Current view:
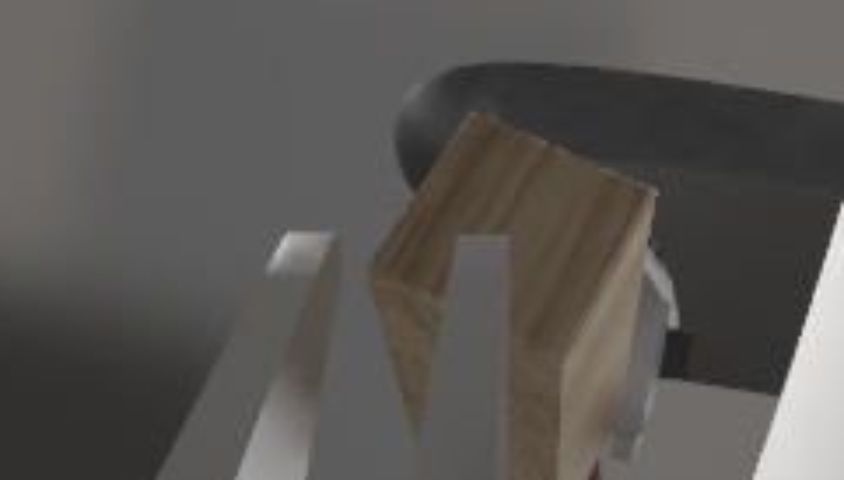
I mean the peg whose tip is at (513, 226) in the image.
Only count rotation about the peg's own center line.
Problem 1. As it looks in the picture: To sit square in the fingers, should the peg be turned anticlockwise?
Yes
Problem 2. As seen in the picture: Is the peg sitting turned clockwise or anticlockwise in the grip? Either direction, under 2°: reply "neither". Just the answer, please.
Clockwise
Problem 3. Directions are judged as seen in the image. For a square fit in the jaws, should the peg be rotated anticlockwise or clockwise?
Anticlockwise
